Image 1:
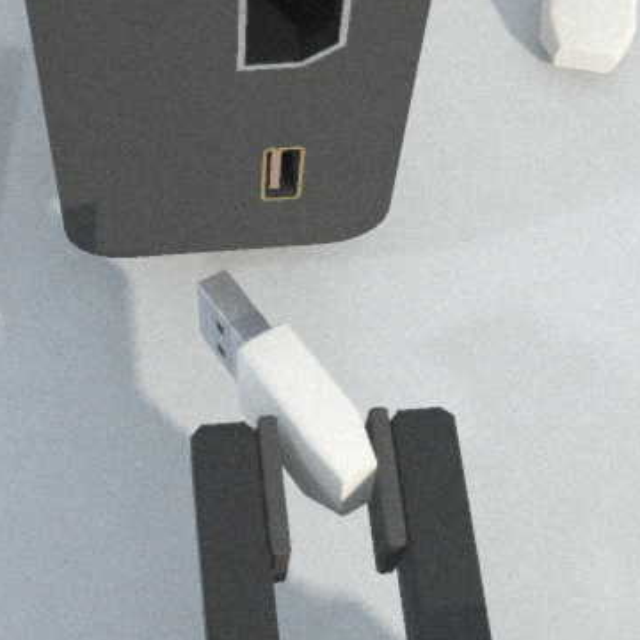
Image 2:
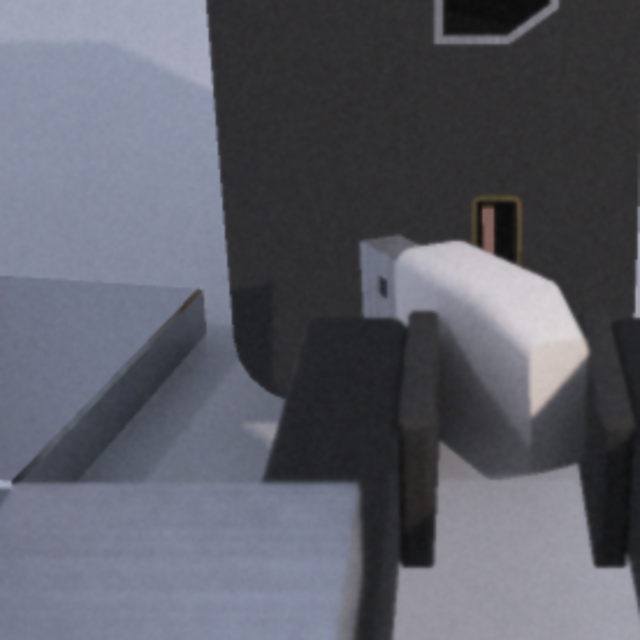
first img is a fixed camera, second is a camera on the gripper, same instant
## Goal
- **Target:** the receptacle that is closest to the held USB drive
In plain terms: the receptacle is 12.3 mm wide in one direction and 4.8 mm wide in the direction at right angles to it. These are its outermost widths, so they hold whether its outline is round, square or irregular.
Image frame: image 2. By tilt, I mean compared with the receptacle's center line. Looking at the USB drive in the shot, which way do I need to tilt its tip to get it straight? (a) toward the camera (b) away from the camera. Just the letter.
a
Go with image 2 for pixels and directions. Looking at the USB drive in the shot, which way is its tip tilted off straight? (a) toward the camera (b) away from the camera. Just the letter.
b
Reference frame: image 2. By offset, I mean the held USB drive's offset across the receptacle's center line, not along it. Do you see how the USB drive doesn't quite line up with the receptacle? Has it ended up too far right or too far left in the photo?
It's ended up too far left.
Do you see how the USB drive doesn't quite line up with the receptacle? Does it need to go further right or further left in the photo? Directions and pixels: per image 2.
It needs to go further right.
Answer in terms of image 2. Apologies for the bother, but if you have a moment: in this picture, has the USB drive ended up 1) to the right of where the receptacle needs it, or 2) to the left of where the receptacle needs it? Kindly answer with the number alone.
2
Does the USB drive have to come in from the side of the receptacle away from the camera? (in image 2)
No
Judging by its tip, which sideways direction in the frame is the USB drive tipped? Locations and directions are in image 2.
Left
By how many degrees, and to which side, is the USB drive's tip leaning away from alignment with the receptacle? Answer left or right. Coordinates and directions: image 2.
27 degrees, left
